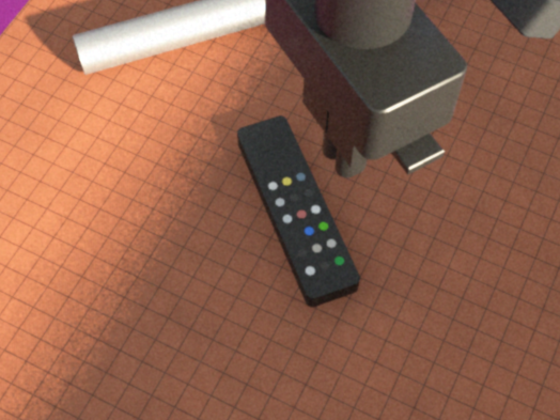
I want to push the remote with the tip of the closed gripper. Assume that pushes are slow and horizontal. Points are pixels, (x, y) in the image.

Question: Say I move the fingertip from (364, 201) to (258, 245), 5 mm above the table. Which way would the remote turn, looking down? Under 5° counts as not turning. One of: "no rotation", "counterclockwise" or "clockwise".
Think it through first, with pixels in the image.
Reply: In the image, it goes mostly left.
The center of mass is at (295, 207).
The push's line passes below the center of mass.
Pushing left, below the center of mass, turns it clockwise.
Answer: clockwise
